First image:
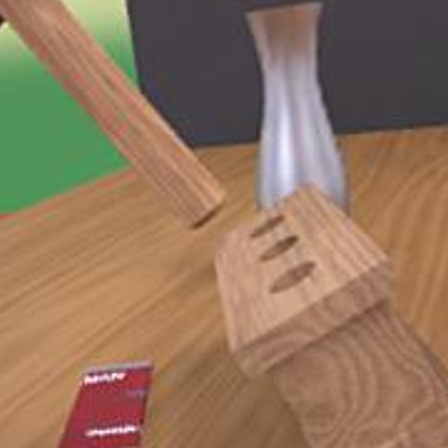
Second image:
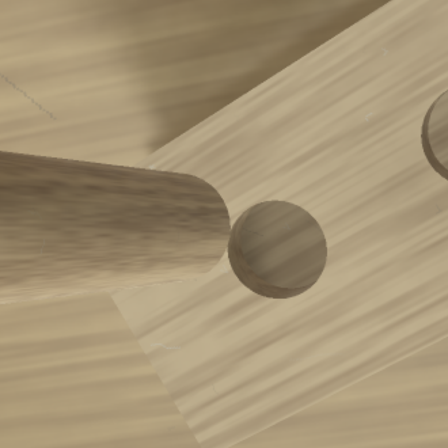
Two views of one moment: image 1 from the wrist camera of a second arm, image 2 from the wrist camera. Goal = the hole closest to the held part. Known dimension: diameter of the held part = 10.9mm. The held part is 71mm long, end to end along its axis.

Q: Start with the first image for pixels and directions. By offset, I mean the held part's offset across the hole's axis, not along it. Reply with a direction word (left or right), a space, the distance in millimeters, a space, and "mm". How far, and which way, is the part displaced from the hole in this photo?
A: left 7 mm
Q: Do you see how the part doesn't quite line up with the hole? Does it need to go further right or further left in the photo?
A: It needs to go further right.
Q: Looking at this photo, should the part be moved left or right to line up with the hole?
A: It should be moved right.
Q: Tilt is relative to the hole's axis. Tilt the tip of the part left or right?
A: Left
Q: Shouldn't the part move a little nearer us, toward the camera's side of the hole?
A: No
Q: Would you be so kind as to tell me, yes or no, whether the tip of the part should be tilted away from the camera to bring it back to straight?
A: Yes
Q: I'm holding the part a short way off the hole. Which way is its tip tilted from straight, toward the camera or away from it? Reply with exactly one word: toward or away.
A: toward
